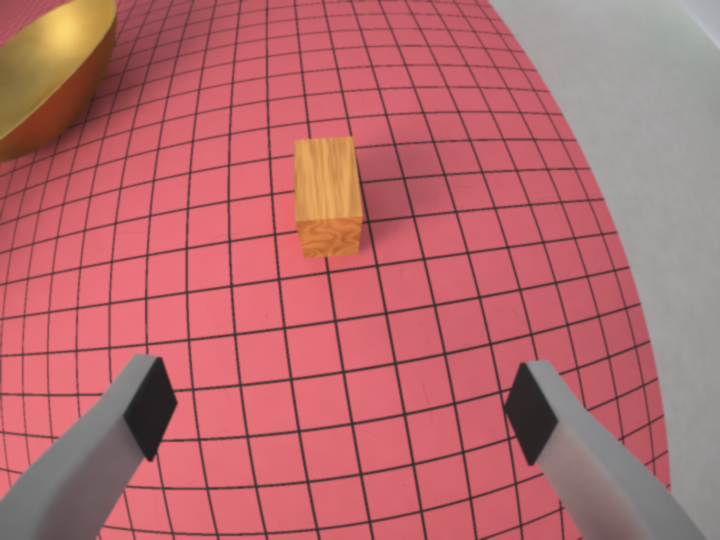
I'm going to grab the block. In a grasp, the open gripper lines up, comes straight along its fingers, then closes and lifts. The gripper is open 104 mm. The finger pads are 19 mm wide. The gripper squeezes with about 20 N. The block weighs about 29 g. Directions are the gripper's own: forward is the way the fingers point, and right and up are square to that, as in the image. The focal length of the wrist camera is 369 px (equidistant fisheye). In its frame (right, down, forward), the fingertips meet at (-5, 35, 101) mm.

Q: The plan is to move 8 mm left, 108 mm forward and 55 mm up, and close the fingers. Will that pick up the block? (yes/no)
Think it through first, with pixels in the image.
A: Open fingertips: (228, 145) and (434, 148)
Their height above the table: 31 mm
Way in: clear.
The fingers overlap it by 25 mm from their tips.
Width at the pads: 28 mm
Once gripped, the pads press on it head-on.
Weight: about 29 g
Center of mass: (327, 199)
The pads can hold that.
Answer: yes
